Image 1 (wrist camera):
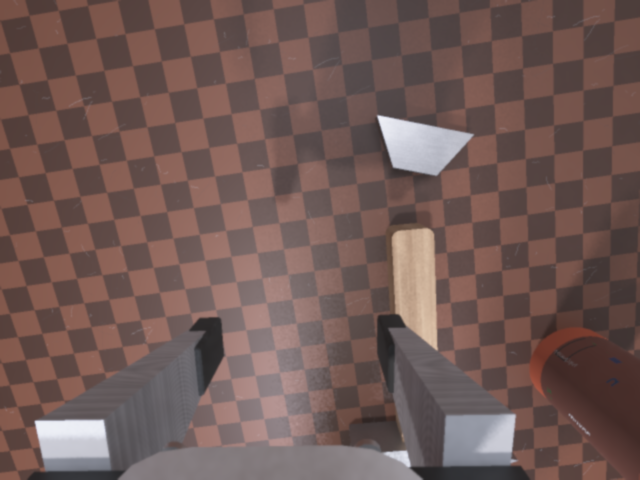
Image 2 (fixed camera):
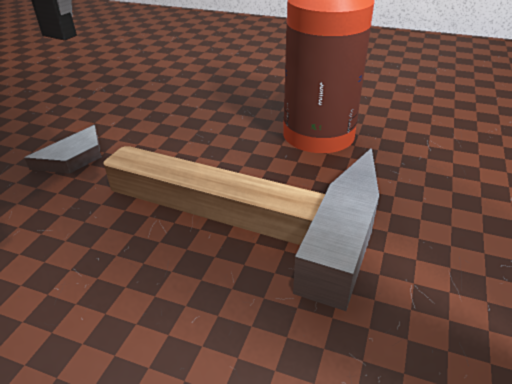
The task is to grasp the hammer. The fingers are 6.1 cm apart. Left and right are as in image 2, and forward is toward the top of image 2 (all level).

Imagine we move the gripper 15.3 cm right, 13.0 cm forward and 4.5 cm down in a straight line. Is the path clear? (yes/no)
no
